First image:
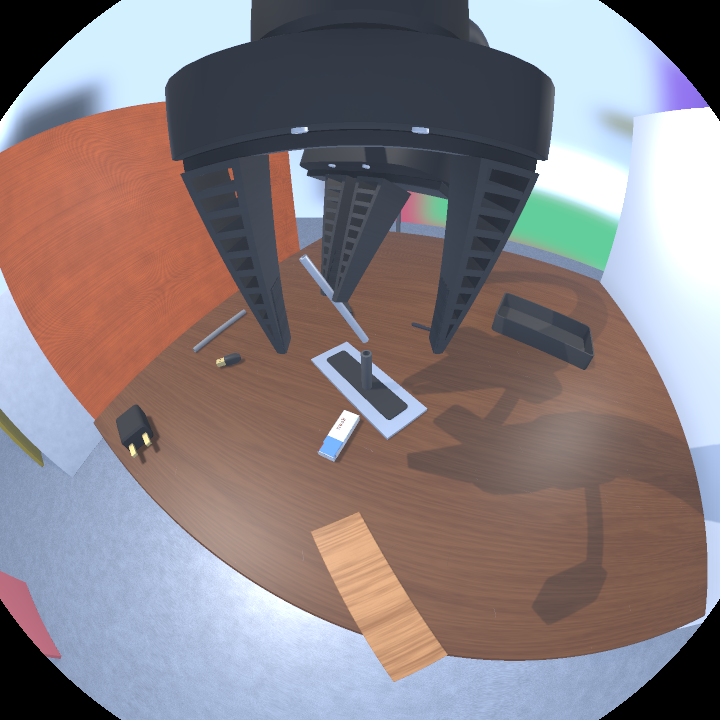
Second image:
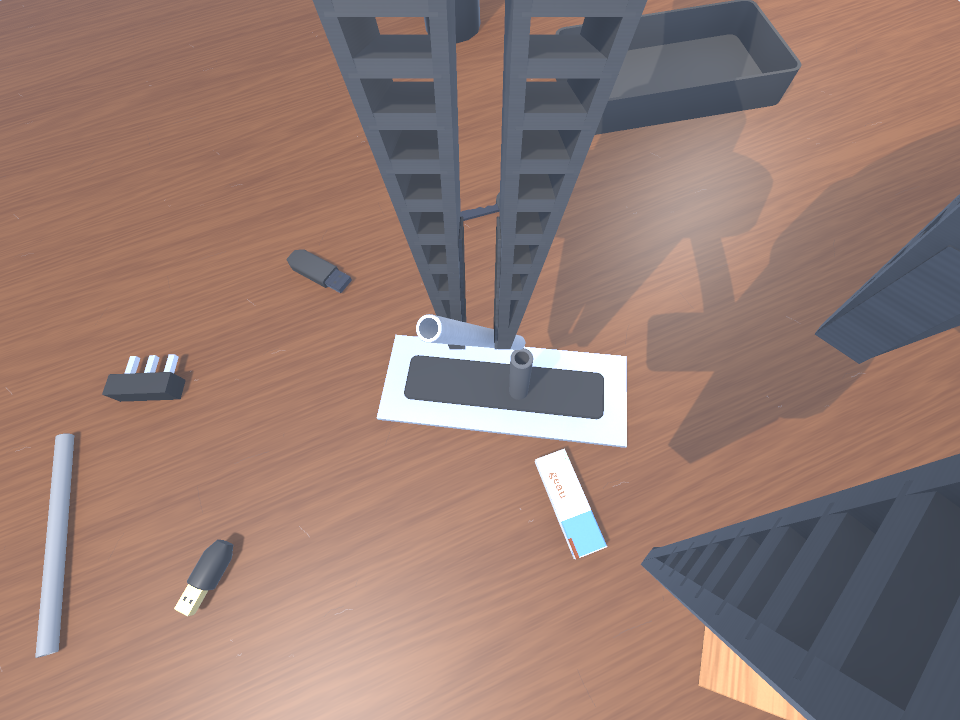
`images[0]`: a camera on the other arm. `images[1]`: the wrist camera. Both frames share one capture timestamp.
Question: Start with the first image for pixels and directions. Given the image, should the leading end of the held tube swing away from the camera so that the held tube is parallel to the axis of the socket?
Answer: no

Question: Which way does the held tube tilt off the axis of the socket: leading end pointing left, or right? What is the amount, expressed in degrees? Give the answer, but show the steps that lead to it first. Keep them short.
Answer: Leading end at (365,340)
50 mm back along its center line: (336,300)
If it were straight, that would be at (364,291)
The difference has a component of 28.5 px left
At about 1.25 px/mm, that's 28.5 / 1.25 = 22.8 mm
Its upper end leans asin(22.8 / 50) = 27° that way, so its leading end points right
Answer: right, 27 degrees

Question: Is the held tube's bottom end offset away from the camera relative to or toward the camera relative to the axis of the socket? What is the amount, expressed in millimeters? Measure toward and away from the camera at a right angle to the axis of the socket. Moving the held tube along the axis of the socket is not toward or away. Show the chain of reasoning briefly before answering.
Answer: The first image: leading end at (365,340), socket at (366,353)
The second image: leading end at (518,342), socket at (521,357)
Let g be the gap along the axis, d the offset away from the first image's camera, and s the offset to the right in the first image
s ≈ -0.5 mm
In the first image it looks 11.7 mm out along the axis: 0.76 g + 0.65 d = 11.7
In the second image it looks -2.3 mm across the axis (right is positive): -0.8 d + 0.61 s = -2.3
Solving: g = 13.3 mm, d = 2.5 mm
Answer: away, 2.5 mm
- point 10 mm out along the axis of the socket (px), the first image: (366,344)
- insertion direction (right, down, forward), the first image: [0.03, 0.74, 0.67]
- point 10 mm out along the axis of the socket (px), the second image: (522,348)
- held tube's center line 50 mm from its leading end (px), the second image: (485,337)
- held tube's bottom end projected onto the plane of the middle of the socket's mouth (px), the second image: (517,355)
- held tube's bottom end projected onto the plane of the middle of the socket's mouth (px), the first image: (365,351)

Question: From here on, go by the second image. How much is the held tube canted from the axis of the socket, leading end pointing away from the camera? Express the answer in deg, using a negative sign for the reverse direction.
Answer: 25

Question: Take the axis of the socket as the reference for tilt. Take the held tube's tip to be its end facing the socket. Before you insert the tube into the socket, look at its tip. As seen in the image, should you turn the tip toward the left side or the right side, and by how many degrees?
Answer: The left side, 12 degrees

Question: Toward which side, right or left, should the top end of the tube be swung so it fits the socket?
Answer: right
